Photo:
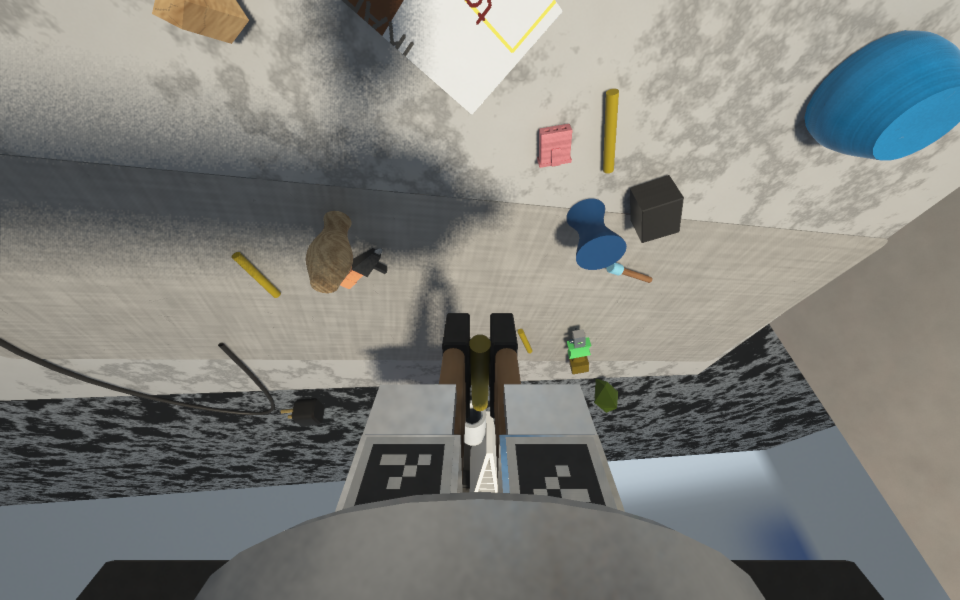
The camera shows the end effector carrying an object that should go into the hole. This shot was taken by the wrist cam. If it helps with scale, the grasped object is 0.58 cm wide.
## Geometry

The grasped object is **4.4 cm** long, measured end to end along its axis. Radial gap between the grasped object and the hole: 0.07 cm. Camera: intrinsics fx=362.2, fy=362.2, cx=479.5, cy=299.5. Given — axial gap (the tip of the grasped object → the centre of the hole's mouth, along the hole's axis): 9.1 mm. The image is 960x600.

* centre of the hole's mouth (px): [472, 413]
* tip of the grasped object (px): [479, 403]
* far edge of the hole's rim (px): [472, 404]
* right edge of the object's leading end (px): [487, 403]
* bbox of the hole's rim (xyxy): [462, 404, 481, 423]
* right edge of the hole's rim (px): [481, 413]
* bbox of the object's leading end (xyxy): [472, 396, 487, 411]
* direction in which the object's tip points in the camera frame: [0.00, 0.60, 0.80]
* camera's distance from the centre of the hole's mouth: 14.7 cm
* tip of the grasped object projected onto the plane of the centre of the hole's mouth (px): [479, 412]
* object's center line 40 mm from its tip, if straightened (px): [479, 349]
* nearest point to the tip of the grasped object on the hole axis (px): [471, 405]

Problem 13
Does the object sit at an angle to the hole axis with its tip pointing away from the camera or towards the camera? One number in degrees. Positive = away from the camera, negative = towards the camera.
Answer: 0
